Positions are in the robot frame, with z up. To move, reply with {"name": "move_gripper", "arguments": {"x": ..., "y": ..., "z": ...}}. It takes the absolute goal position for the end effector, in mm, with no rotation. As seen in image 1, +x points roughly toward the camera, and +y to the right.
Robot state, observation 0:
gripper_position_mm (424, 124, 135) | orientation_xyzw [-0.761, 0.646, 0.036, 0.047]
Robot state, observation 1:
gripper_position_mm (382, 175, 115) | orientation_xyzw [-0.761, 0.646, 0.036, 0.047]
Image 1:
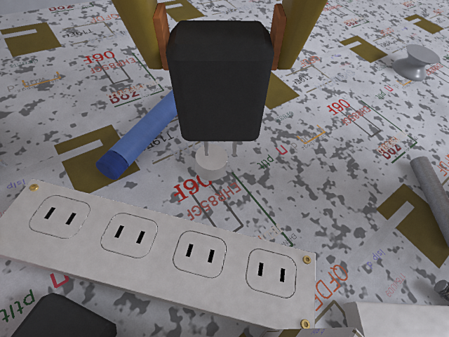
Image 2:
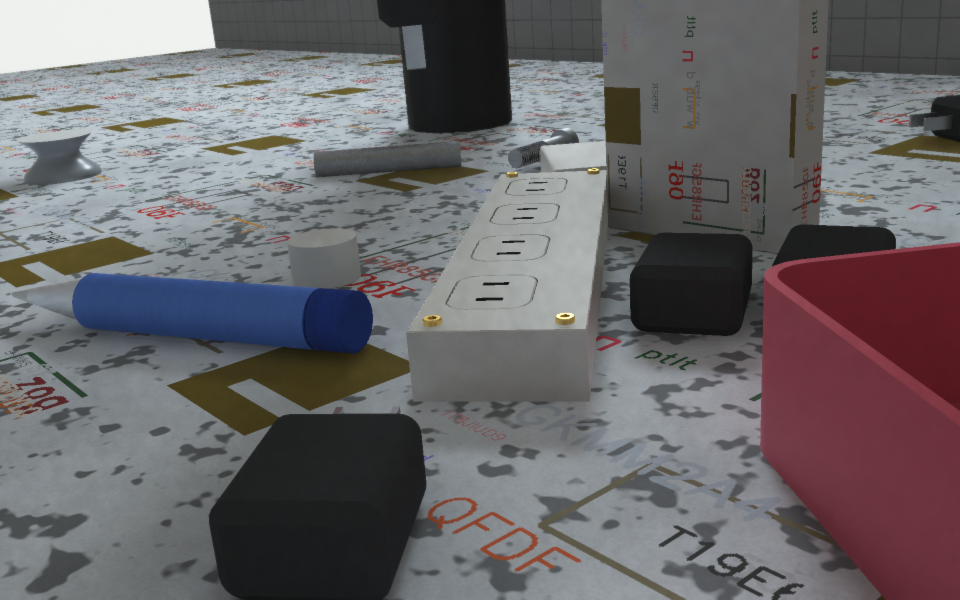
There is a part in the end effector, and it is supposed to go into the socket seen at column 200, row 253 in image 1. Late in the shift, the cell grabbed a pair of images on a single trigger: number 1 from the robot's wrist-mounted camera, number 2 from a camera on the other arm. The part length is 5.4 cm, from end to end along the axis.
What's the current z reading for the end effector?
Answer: 115
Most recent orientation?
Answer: [-0.761, 0.646, 0.036, 0.047]
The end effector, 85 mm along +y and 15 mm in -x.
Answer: {"name": "move_gripper", "arguments": {"x": 367, "y": 260, "z": 115}}
